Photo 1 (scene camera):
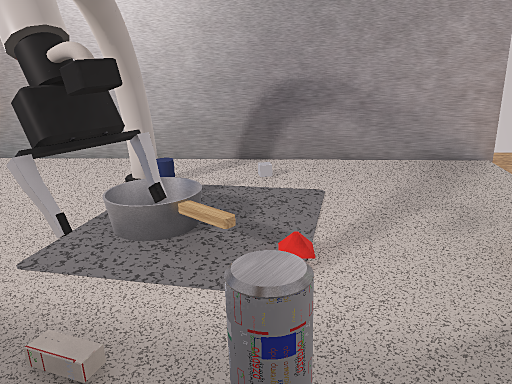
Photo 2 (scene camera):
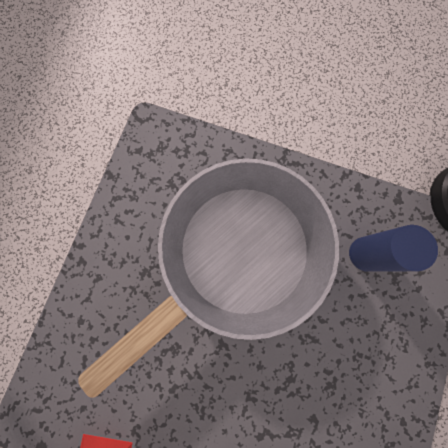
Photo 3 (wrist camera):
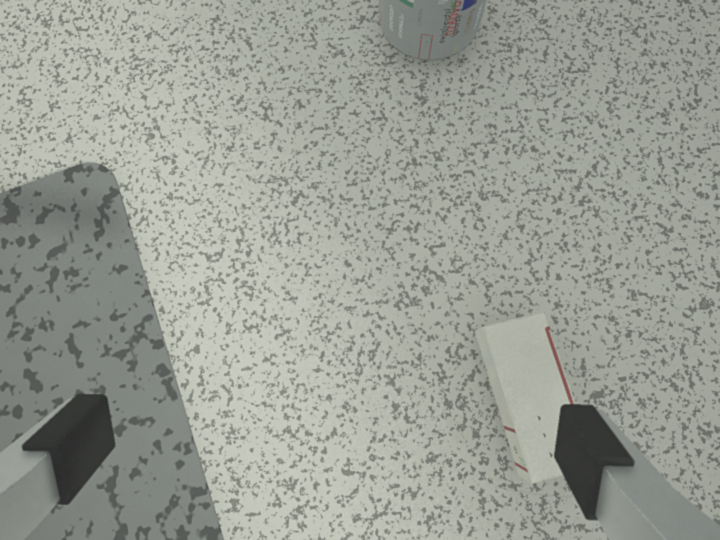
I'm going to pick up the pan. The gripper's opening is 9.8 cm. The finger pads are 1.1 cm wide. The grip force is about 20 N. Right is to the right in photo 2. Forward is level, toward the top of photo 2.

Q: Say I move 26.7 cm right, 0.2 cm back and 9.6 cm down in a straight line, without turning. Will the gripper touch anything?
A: Yes.
